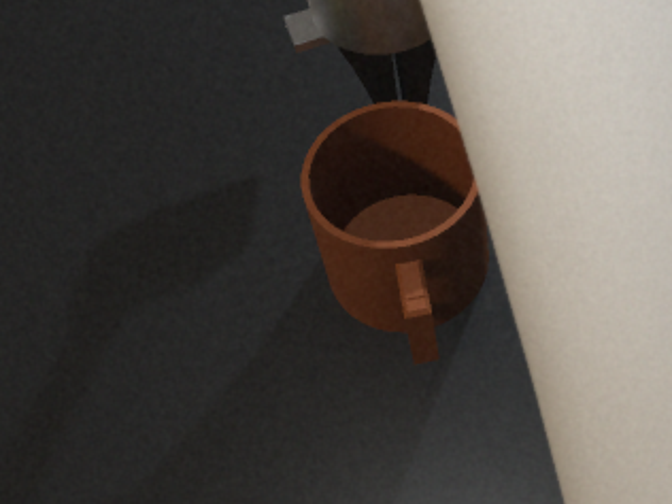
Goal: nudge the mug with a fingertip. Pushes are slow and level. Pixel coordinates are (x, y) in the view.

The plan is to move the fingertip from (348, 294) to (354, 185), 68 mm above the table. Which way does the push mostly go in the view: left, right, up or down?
up

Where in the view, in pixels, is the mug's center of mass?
(403, 235)

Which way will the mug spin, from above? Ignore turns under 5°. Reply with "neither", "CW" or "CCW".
CW
